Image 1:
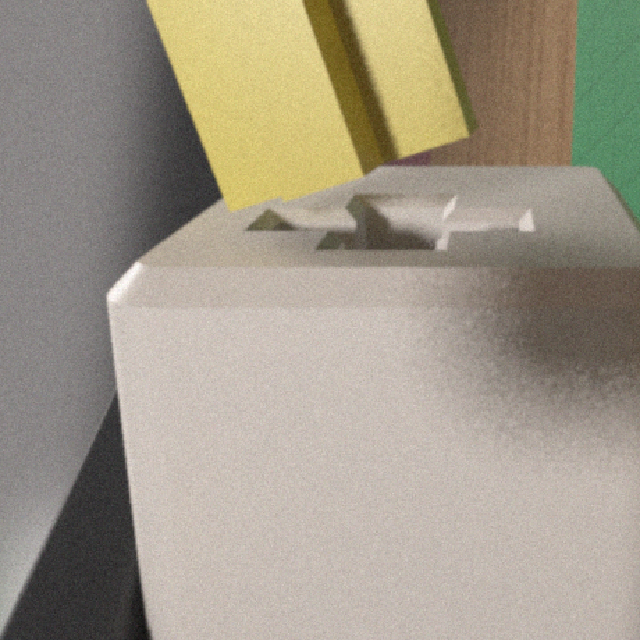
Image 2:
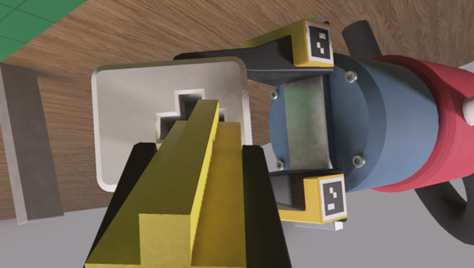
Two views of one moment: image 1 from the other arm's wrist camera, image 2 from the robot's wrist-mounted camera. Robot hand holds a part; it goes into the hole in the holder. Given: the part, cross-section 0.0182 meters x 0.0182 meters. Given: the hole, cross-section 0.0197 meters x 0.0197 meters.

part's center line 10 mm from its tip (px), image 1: [307, 33]
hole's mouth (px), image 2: [191, 125]
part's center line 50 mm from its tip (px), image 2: [188, 203]
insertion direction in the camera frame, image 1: [0.00, 0.95, 0.31]
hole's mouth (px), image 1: [394, 218]
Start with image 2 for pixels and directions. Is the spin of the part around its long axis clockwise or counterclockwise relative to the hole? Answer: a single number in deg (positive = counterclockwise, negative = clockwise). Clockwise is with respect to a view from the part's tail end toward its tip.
-5.7
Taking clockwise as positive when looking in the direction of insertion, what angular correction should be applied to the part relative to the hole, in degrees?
-5.7°
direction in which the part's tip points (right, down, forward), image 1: [0.31, 0.92, 0.25]
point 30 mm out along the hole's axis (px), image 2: [179, 115]
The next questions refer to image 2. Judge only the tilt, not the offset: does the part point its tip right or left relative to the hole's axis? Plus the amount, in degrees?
right, 1.2°
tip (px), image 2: [208, 130]
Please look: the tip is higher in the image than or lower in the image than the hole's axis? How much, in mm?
lower, 2 mm
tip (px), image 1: [355, 169]
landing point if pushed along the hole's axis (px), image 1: [358, 232]
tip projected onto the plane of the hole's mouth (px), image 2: [209, 131]
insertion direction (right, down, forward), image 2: [-0.02, 0.06, 1.00]
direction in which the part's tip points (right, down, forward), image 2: [0.00, -0.25, 0.97]
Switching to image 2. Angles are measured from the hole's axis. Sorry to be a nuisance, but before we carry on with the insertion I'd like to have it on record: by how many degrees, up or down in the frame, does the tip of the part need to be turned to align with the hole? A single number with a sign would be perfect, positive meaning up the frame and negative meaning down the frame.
-18.0°
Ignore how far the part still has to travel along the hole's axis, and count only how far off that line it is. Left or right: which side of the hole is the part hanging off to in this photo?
right
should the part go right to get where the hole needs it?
no
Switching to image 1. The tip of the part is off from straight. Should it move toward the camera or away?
away
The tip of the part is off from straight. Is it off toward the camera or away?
toward
